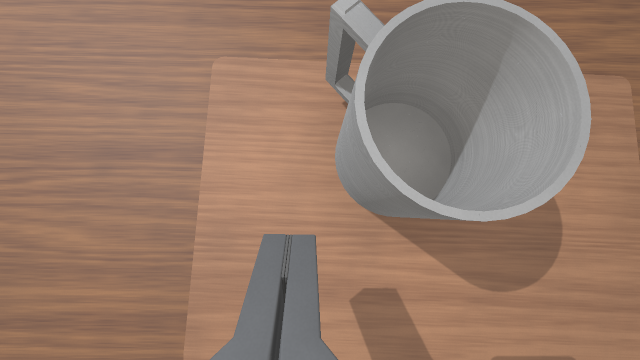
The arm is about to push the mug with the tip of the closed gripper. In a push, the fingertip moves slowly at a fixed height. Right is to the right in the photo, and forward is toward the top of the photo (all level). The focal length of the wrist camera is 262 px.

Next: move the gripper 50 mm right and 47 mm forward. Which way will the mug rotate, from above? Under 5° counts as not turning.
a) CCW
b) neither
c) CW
b

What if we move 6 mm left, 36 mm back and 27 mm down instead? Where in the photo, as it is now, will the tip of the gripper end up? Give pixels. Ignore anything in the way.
[283, 317]

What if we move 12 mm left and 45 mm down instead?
[277, 240]

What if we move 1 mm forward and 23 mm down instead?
[295, 243]

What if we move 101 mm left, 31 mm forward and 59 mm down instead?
[145, 190]
